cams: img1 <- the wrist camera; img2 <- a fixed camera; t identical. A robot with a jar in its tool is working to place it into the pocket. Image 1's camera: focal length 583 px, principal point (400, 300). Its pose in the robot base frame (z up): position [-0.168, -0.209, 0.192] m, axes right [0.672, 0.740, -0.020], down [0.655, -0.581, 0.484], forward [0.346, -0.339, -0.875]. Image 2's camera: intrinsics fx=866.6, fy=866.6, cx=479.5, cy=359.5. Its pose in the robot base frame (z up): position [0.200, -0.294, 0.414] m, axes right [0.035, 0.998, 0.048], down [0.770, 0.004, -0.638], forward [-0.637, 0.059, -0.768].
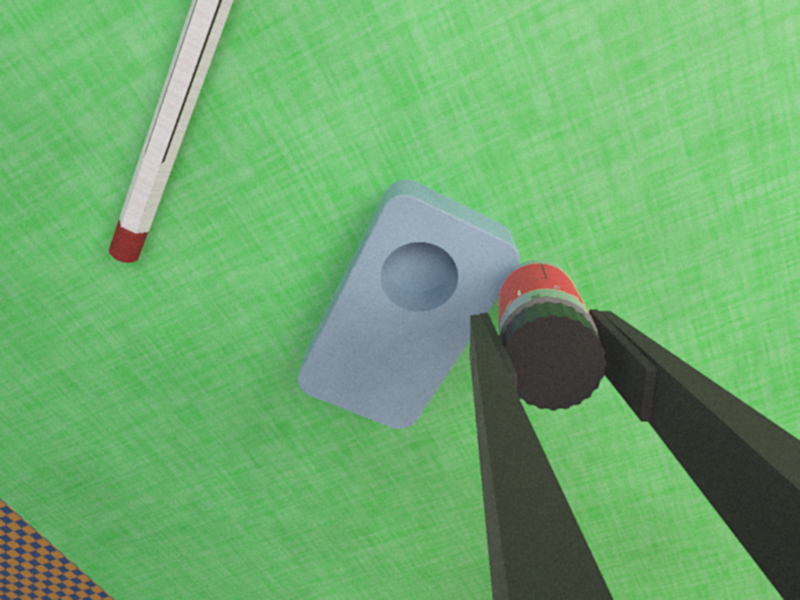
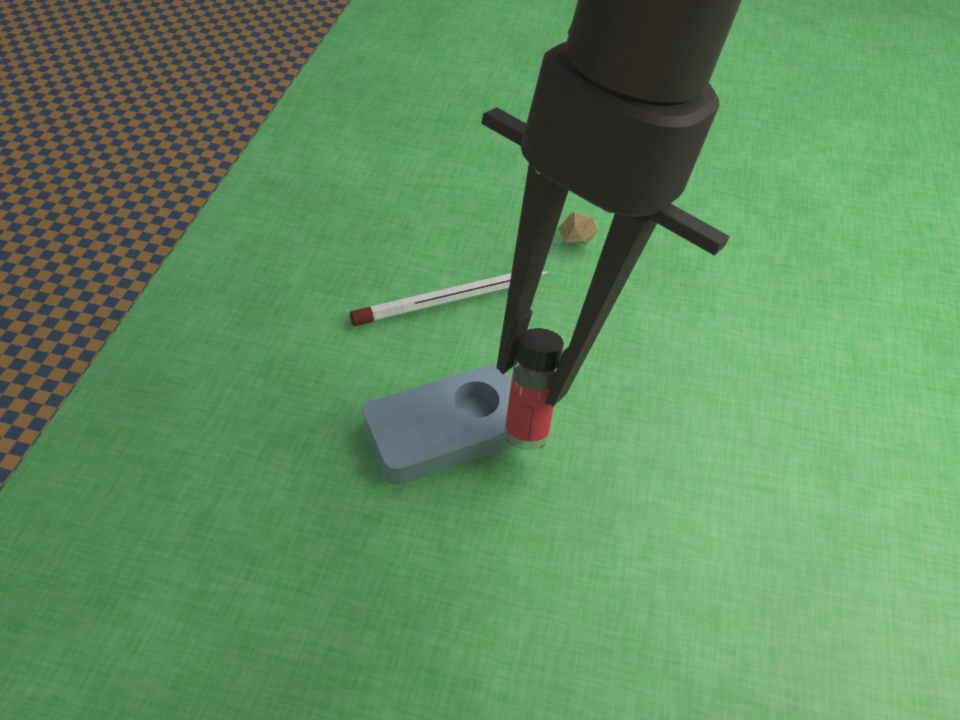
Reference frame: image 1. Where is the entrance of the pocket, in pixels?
(419, 277)
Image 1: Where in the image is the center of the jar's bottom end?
(535, 294)
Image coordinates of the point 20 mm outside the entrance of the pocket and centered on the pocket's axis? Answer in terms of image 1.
(419, 307)
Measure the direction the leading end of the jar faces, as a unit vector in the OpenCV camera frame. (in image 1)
[0.16, -0.25, 0.95]
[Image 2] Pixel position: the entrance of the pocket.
(476, 399)
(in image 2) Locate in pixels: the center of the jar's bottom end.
(525, 438)
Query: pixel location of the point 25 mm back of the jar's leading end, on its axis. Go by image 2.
(531, 402)
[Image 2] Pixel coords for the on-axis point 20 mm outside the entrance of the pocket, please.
(478, 377)
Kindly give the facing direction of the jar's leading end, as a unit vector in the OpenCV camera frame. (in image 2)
[-0.09, 0.82, 0.56]
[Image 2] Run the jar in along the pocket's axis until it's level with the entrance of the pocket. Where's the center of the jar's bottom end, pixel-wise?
(525, 441)
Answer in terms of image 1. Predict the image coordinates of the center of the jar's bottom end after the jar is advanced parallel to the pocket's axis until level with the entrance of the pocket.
(534, 290)
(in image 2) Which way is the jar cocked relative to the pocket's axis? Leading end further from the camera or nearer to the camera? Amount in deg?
nearer, 16.3°
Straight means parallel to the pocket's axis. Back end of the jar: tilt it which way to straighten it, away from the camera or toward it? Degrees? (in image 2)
Toward the camera, 16.3°
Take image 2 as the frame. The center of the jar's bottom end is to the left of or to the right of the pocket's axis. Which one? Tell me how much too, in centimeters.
right, 2.99 cm
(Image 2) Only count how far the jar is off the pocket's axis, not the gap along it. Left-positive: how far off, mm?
-29.9 mm
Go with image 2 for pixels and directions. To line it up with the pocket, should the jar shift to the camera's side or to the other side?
the other side
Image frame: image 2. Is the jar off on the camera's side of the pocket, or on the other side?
the camera's side
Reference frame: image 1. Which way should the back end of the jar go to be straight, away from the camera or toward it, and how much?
Away from the camera, 15.7 degrees.
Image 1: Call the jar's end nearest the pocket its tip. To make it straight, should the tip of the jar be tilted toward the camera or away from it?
The tip should be tilted 15.7° toward the camera.
